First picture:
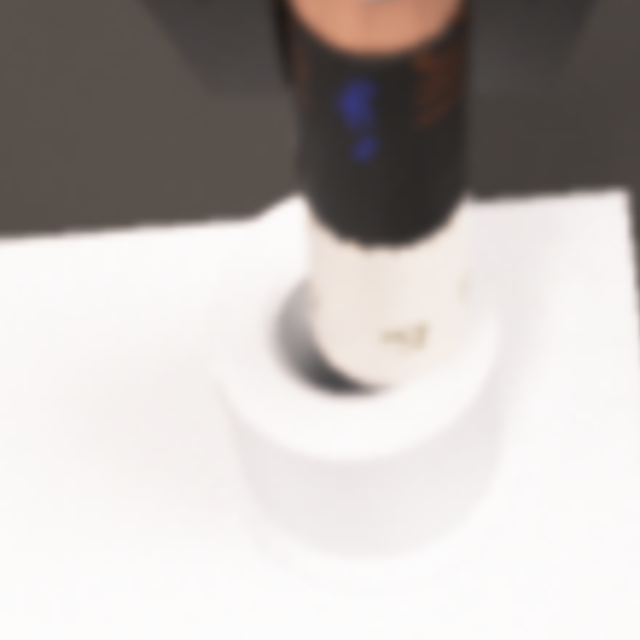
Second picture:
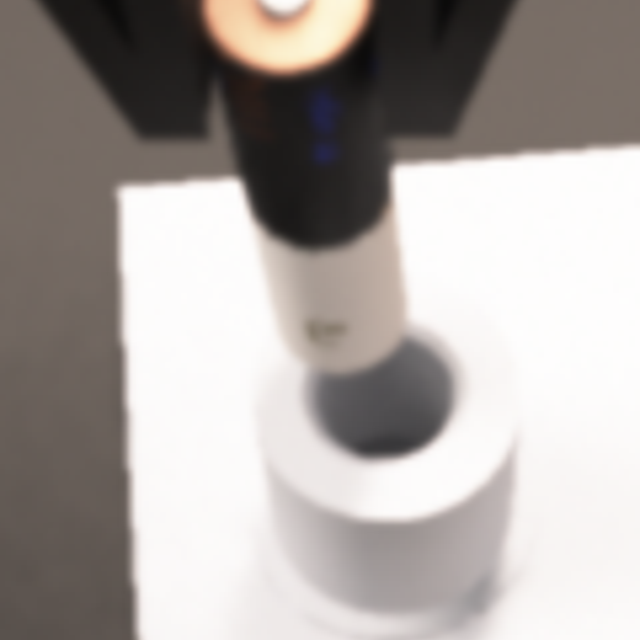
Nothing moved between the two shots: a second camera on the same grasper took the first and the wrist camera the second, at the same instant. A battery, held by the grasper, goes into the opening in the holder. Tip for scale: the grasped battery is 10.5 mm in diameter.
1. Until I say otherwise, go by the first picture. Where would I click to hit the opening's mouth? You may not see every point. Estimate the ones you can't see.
(351, 320)

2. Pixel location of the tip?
(389, 316)

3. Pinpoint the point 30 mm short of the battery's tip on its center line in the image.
(381, 101)

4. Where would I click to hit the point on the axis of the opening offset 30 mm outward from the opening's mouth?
(320, 122)

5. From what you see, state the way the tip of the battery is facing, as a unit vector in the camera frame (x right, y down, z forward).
[-0.06, 0.48, 0.87]

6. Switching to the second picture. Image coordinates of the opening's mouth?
(385, 391)

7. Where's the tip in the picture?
(340, 310)

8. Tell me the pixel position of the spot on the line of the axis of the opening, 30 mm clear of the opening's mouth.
(374, 207)

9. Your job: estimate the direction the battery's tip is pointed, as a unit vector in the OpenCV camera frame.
[0.01, 0.47, 0.88]

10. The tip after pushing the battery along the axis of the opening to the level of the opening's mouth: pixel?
(344, 354)

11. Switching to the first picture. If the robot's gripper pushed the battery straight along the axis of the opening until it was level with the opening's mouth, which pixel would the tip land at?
(395, 361)

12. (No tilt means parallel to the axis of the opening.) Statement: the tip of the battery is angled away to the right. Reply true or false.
false

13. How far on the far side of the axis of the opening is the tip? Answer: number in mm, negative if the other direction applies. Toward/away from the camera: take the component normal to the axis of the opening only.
-4

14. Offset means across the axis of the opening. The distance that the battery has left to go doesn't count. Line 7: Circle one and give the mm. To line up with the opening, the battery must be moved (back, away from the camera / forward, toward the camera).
Back, away from the camera, 4 mm

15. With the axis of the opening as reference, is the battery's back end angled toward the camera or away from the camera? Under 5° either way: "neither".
neither

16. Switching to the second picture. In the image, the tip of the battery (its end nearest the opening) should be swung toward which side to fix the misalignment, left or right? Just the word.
left

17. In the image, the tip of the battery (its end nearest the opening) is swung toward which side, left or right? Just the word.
right
